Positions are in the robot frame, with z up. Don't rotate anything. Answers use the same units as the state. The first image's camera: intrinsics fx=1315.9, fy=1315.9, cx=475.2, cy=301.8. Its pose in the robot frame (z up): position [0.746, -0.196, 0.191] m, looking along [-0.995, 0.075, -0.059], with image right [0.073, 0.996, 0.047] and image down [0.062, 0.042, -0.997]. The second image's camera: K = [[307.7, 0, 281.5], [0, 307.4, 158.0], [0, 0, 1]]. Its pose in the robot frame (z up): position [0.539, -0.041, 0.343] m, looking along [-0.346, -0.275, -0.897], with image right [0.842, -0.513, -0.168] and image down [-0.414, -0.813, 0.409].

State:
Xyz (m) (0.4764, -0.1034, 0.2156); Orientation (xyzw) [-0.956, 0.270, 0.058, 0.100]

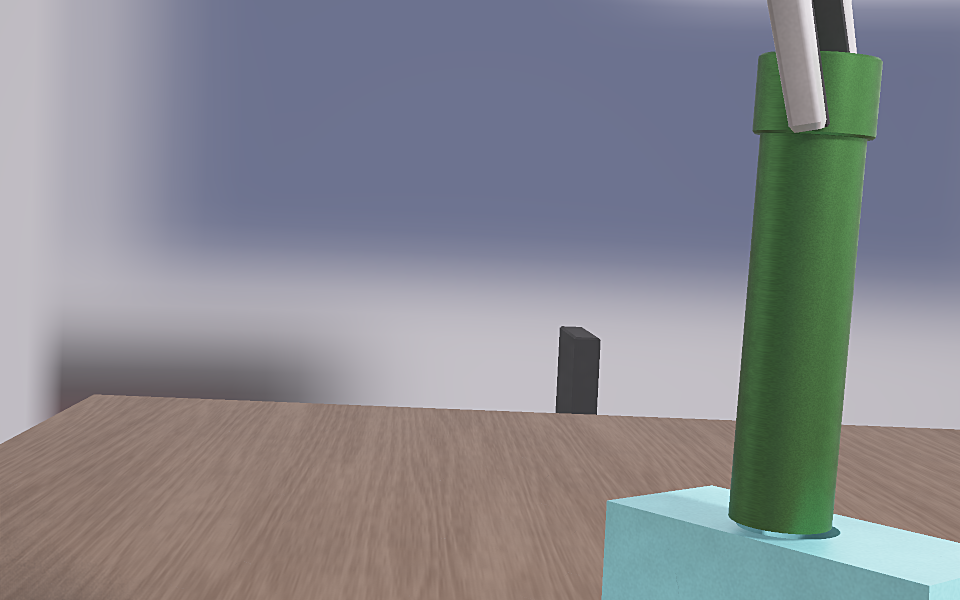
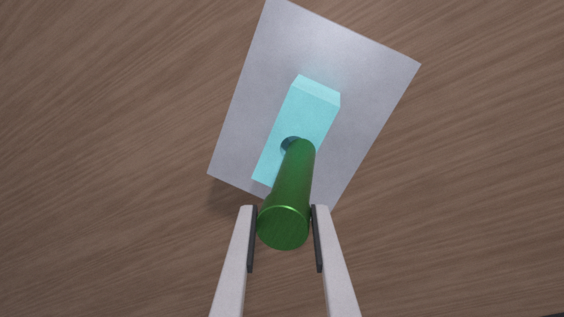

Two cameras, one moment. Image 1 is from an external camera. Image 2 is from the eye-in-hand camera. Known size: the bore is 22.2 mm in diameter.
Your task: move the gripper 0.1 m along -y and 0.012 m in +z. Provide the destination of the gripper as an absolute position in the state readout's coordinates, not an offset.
(0.4764, -0.2034, 0.2276)
